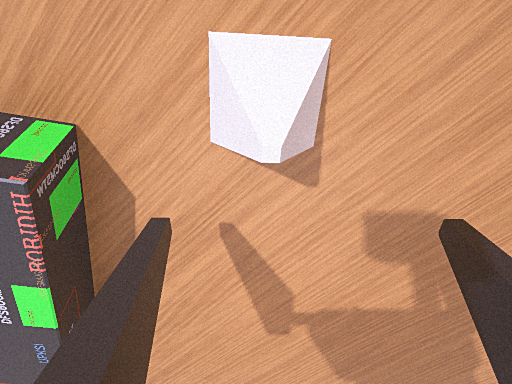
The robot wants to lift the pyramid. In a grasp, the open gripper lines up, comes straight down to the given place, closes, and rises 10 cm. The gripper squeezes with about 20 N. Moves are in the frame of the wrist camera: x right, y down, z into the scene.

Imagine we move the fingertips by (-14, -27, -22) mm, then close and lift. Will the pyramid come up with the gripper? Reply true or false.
true

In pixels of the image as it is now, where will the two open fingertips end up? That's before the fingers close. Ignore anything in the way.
(110, 145) and (432, 148)

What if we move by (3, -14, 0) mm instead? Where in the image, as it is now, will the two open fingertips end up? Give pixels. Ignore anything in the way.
(180, 188) and (450, 190)

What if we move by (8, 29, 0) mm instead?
(190, 301) and (460, 301)
